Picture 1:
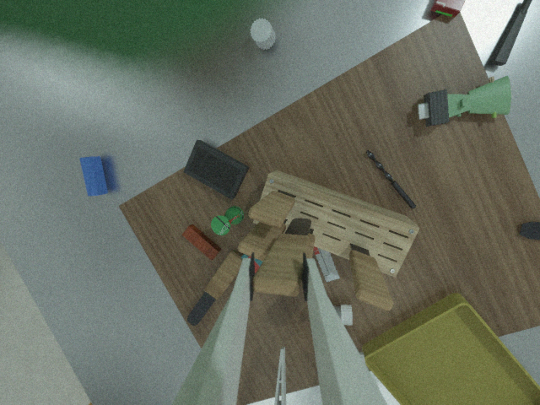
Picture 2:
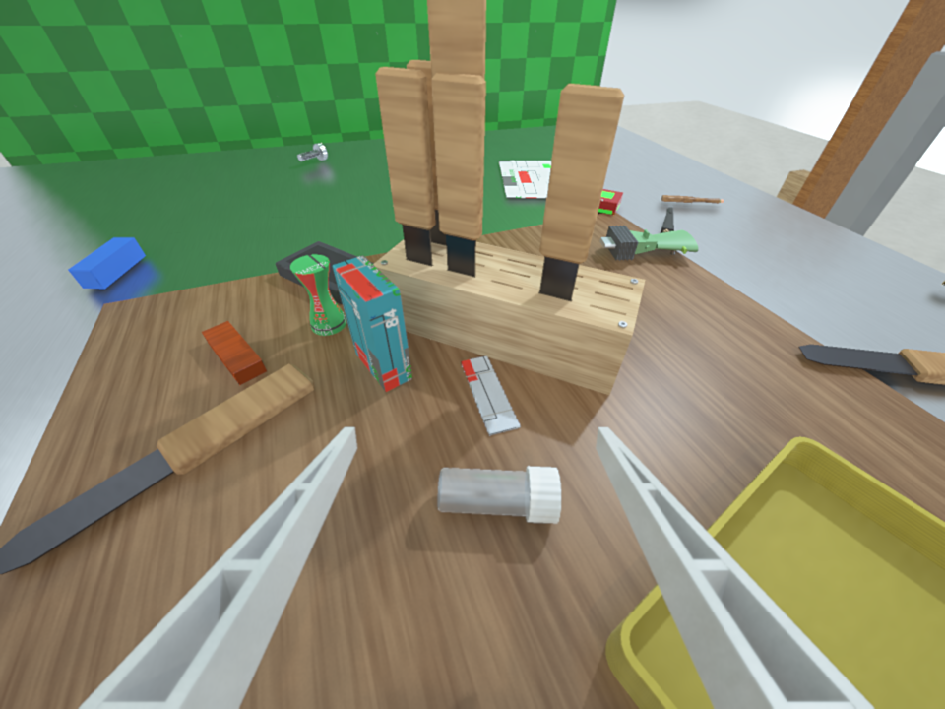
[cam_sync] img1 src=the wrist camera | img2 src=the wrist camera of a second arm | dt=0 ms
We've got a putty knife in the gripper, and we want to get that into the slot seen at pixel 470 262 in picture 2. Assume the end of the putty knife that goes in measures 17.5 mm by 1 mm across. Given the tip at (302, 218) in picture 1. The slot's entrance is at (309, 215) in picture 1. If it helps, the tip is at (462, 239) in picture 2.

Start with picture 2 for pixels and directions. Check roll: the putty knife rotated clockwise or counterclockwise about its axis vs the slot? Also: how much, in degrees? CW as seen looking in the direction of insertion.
Counterclockwise, 18 degrees

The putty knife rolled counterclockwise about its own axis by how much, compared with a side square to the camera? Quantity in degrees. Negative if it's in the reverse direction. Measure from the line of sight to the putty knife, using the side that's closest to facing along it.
-8

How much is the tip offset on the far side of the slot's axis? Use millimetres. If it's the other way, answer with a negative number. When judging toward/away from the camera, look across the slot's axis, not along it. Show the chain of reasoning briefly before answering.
Picture 2: tip at (462, 239), slot at (470, 262)
Picture 1: tip at (302, 218), slot at (309, 215)
Let g be the gap along the axis, d the offset away from picture 2's camera, and s the offset to the right in picture 2
s ≈ -4.9 mm
In picture 2 it looks 13.0 mm out along the axis: 0.86 g + 0.51 d + 0.01 s = 13.0
In picture 1 it looks 4.6 mm out along the axis: 0.26 g - 0.9 d - 0.35 s = 4.6
Solving: g = 14.6 mm, d = 1.0 mm
=> +1.0
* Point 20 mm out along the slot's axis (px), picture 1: (307, 220)
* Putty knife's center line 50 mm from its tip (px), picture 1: (295, 235)
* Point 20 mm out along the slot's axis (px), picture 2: (470, 230)
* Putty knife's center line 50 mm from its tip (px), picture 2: (459, 142)
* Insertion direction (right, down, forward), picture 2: [-0.01, 0.73, 0.69]
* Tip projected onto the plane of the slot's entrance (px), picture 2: (462, 261)
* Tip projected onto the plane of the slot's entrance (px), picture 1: (304, 214)

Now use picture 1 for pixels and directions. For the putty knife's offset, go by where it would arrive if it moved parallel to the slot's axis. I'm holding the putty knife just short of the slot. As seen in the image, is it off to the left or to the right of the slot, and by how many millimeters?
To the left, 5.0 mm

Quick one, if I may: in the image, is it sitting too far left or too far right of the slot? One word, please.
left
